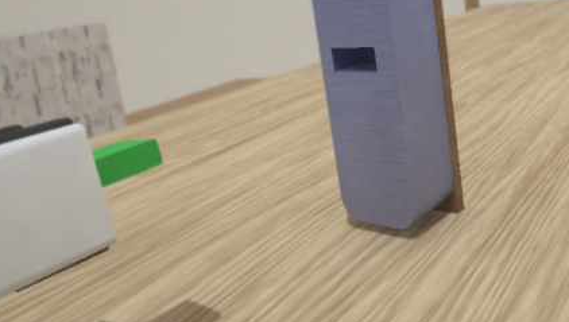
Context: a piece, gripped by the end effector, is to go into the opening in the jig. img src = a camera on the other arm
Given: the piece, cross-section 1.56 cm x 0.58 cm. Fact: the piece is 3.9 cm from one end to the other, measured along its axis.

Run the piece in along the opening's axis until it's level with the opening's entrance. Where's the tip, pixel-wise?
(344,81)
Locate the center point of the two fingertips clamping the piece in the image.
(58,183)
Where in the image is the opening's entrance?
(353,59)
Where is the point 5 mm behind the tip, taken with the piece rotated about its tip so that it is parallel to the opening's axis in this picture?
(123,158)
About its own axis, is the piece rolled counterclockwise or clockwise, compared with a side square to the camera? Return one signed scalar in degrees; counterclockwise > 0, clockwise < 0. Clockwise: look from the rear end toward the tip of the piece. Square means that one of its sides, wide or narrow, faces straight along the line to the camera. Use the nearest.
-9
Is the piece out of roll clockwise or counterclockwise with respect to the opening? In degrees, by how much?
counterclockwise, 7°
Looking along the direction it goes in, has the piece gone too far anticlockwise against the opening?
Yes
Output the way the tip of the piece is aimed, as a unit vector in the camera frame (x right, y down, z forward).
[0.60, -0.25, 0.76]
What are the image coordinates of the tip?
(144,150)
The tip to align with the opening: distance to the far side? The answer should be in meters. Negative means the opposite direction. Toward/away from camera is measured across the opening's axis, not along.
-0.007
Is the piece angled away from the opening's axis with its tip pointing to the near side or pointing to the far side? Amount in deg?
near side, 3°
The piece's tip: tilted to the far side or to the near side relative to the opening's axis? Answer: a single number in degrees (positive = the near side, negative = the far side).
3
